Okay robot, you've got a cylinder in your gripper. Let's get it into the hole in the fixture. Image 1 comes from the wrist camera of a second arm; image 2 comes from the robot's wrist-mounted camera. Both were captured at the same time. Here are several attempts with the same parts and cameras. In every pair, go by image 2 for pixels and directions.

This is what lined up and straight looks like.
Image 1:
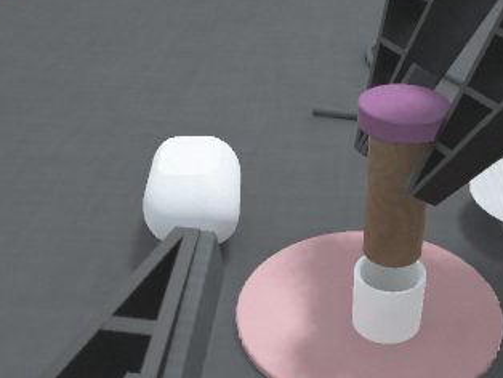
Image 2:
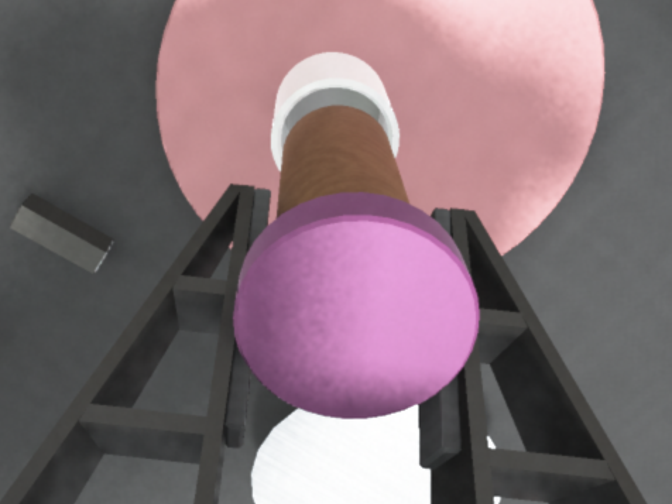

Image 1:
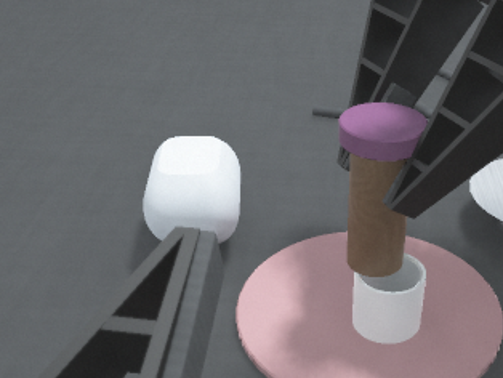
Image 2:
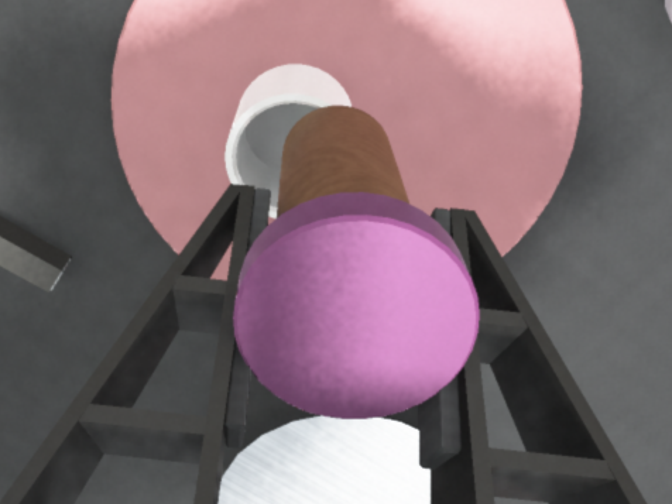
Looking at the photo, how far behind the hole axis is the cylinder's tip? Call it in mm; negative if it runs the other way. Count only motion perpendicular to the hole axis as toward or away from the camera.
-0.3
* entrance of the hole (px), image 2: [292, 159]
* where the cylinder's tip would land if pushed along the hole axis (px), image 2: [336, 157]

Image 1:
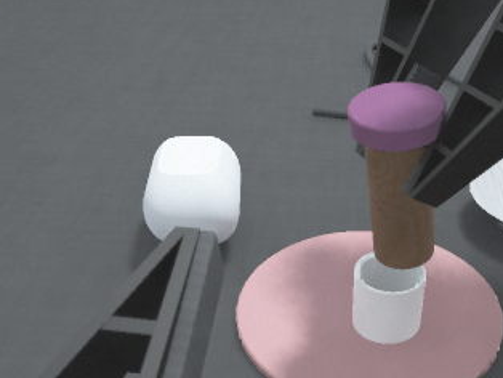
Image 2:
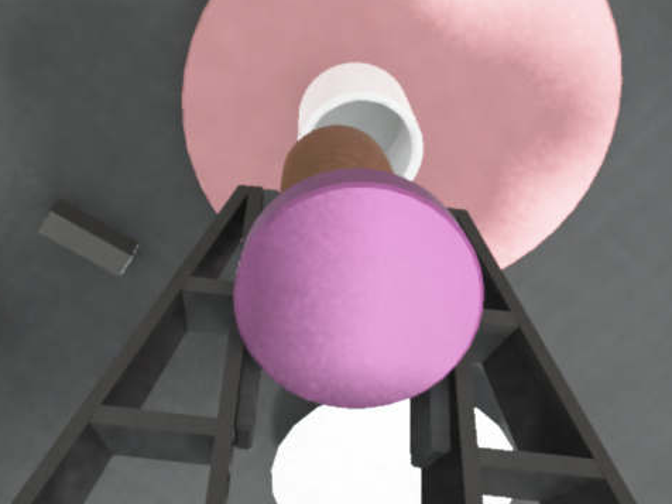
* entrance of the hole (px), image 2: [359, 152]
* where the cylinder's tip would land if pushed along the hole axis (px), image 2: [333, 153]

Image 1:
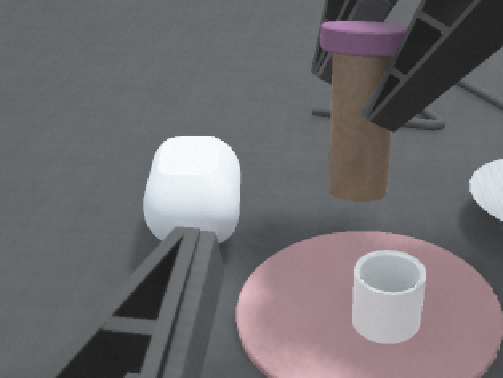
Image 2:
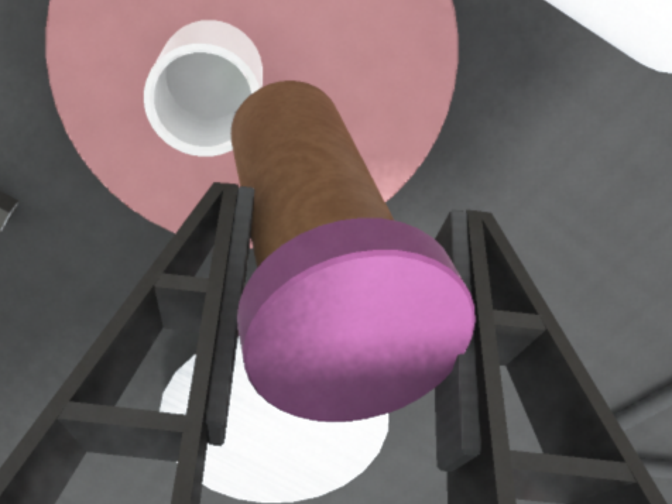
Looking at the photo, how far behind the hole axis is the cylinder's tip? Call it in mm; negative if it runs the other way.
-5.0
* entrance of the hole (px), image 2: [202, 102]
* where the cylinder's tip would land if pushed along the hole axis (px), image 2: [283, 90]

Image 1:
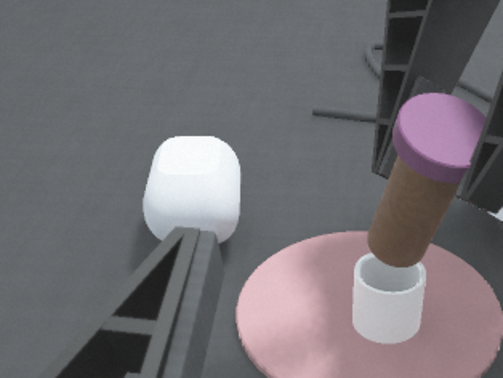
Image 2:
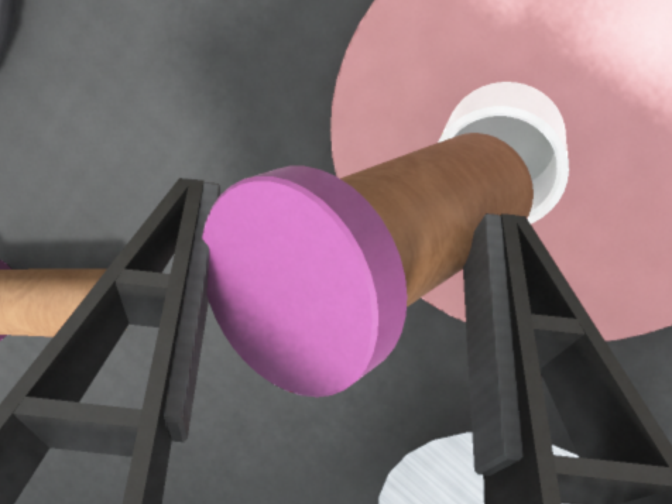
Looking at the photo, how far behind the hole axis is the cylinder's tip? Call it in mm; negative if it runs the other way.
-0.6
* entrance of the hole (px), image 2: [497, 170]
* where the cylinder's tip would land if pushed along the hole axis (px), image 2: [483, 164]

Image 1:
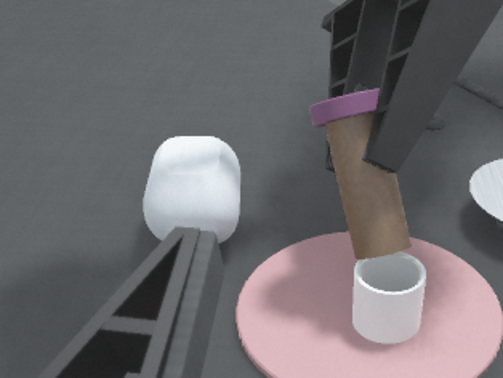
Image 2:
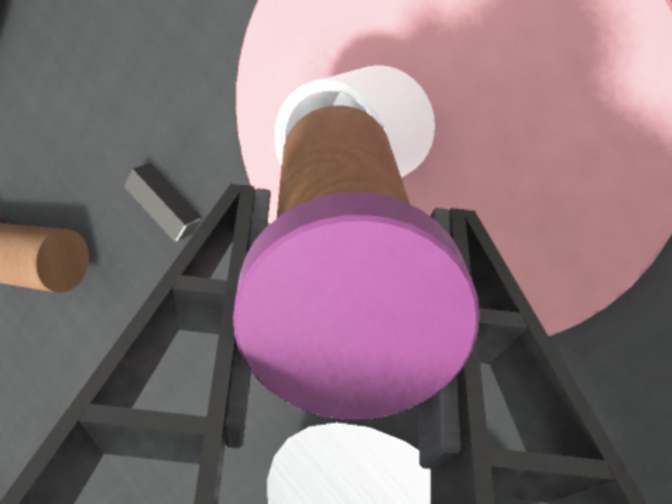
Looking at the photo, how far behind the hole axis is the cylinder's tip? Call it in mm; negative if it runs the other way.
-4.1
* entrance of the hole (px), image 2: [328, 145]
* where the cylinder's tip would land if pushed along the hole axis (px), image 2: [350, 151]
